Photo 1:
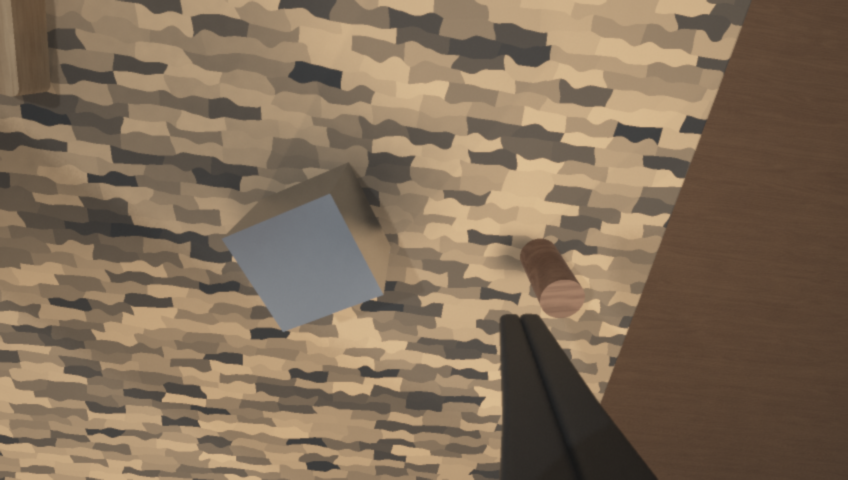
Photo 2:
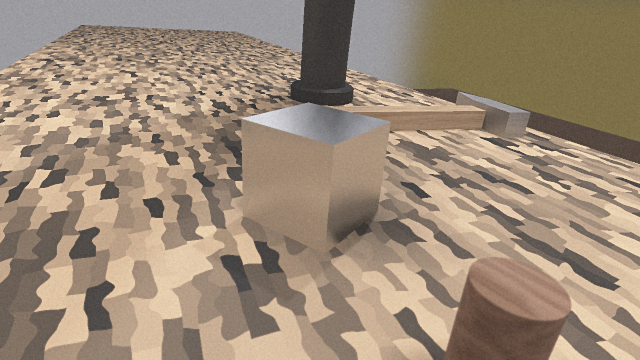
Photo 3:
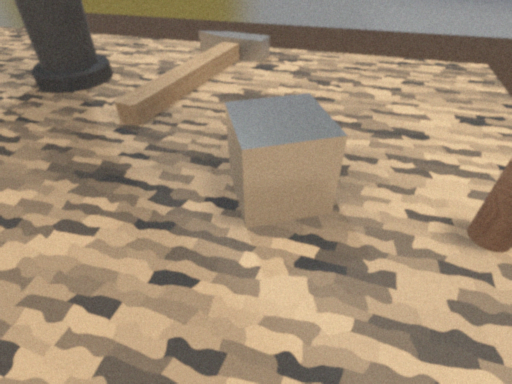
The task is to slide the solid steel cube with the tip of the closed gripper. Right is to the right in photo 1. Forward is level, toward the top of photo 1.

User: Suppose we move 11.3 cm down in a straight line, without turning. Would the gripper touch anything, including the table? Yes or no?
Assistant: No
